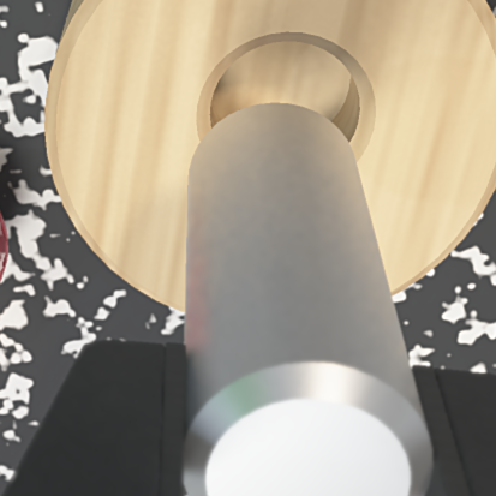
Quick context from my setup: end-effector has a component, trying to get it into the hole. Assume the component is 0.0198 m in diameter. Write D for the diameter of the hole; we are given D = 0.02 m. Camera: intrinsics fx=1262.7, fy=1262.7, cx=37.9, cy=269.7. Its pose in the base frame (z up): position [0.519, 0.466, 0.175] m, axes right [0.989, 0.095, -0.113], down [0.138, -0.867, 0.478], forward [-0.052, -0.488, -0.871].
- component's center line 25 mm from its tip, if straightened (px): (283, 275)
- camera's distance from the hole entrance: 17.3 cm

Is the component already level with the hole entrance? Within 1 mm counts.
no

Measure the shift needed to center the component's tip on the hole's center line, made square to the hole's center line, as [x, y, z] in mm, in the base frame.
[3.0, -0.7, 0.0]

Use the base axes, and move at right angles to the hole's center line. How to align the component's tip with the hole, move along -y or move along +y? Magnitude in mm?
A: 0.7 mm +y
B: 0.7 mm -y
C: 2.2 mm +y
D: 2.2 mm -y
B
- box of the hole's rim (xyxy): [210, 45, 361, 185]
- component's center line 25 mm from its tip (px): (283, 275)

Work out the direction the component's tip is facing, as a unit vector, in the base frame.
[0.00, 0.00, -1.00]
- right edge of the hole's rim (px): (361, 105)

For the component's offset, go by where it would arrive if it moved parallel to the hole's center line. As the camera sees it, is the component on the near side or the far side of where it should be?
the near side

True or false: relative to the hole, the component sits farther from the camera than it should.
False

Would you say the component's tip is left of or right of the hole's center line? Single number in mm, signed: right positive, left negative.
-2.7

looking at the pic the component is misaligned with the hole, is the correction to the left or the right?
to the right
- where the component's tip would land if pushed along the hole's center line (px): (263, 109)
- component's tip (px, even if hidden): (271, 174)
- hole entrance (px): (285, 117)
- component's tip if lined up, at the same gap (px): (295, 182)
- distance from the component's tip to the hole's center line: 3.1 mm
